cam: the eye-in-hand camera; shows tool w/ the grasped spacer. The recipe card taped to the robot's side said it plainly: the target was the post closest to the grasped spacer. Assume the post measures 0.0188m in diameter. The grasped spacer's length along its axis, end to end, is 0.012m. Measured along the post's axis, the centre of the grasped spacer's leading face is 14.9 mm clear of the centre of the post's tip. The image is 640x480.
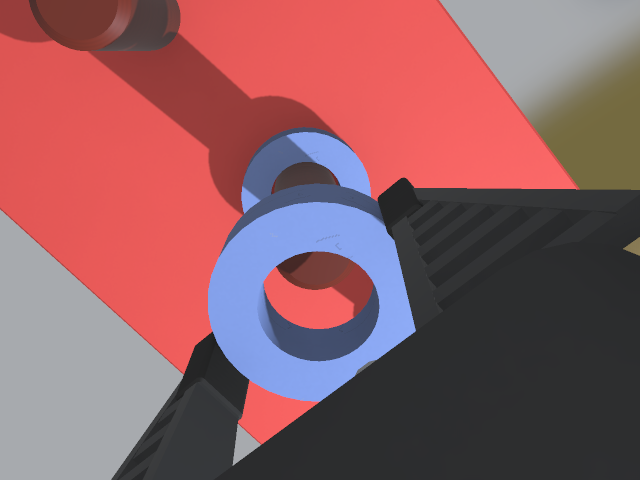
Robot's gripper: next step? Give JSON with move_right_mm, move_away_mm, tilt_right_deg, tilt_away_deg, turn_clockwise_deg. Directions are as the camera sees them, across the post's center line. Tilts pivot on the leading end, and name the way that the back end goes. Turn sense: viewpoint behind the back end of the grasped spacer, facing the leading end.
{"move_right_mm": 0.5, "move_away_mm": -0.4, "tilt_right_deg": 4, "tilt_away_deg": -2, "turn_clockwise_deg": 0}
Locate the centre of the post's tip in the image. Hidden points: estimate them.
(316, 252)
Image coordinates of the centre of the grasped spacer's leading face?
(318, 280)
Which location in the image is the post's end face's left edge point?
(281, 258)
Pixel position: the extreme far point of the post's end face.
(321, 284)
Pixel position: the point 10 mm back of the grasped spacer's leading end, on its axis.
(318, 303)
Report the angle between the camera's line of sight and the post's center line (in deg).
19°
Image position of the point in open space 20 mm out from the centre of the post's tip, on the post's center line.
(322, 287)
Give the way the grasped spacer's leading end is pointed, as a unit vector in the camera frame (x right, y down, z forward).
[0.00, -0.35, 0.94]
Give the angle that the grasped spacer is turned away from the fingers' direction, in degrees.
0°
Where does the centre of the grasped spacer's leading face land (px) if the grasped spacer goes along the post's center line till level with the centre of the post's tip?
(314, 254)
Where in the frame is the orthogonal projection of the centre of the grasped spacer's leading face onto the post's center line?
(320, 277)
